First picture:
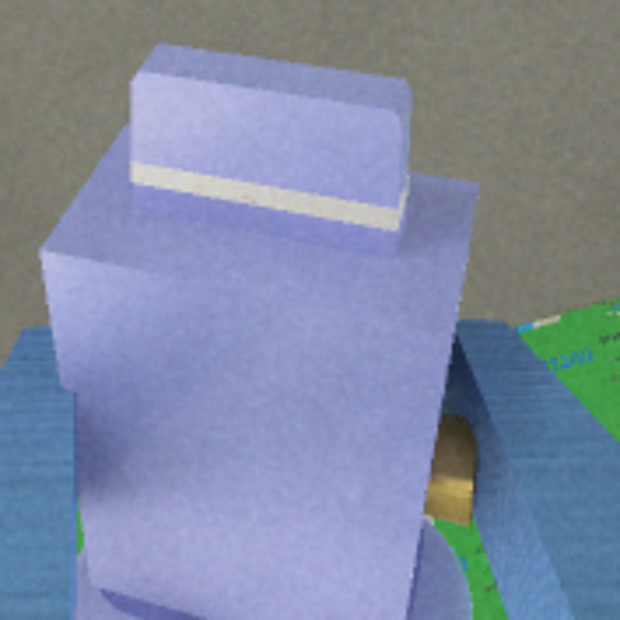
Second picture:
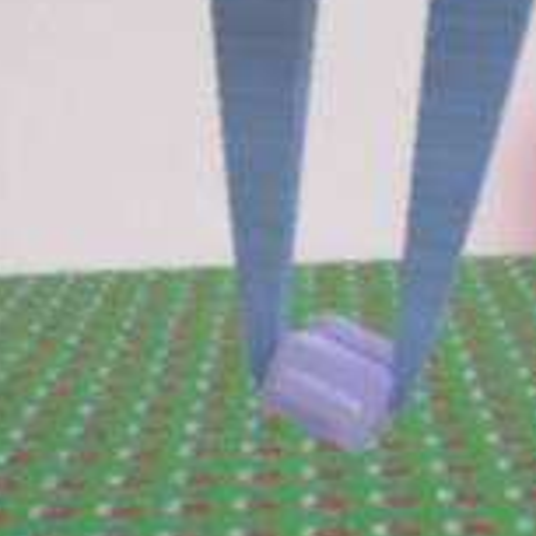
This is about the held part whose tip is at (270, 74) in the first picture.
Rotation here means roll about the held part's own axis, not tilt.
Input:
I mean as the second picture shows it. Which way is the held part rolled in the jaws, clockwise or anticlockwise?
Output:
clockwise

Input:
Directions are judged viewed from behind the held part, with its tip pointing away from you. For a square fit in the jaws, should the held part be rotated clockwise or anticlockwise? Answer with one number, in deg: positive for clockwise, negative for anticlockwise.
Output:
20

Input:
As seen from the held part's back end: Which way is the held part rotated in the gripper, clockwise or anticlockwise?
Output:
anticlockwise

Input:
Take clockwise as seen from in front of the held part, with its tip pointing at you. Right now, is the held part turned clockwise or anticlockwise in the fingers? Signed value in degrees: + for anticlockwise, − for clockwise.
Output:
-20
